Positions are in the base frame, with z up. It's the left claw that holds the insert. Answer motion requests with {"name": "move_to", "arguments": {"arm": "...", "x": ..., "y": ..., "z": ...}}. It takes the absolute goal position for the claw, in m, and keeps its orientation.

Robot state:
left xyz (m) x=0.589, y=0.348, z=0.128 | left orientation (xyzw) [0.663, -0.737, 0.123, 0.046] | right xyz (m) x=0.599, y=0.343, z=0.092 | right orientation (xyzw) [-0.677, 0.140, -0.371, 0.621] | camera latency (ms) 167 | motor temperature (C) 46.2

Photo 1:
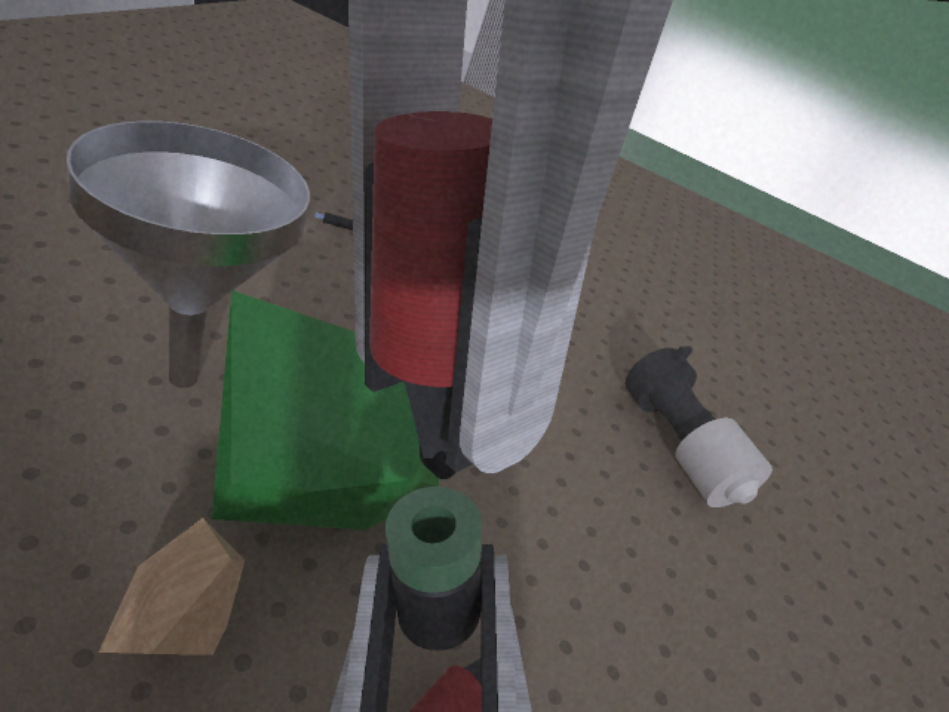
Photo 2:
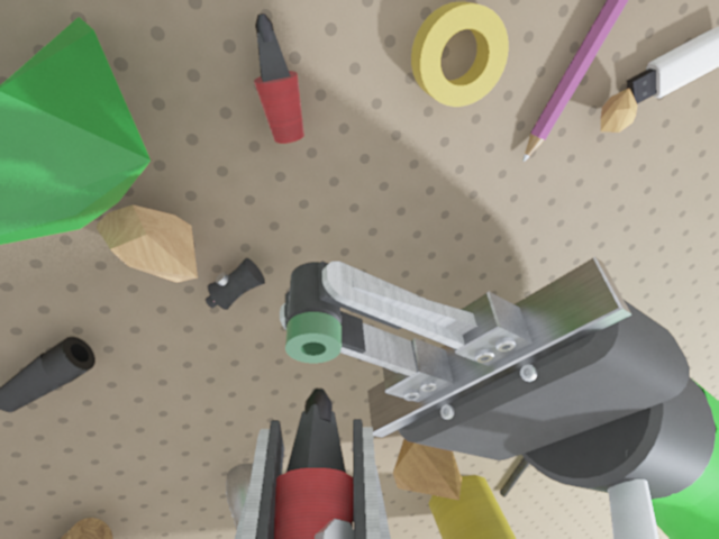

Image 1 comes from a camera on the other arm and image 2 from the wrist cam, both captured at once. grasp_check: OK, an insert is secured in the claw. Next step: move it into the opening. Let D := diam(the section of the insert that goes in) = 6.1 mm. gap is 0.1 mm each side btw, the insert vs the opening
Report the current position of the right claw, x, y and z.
x=0.599, y=0.343, z=0.092
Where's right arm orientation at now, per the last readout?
[-0.677, 0.140, -0.371, 0.621]
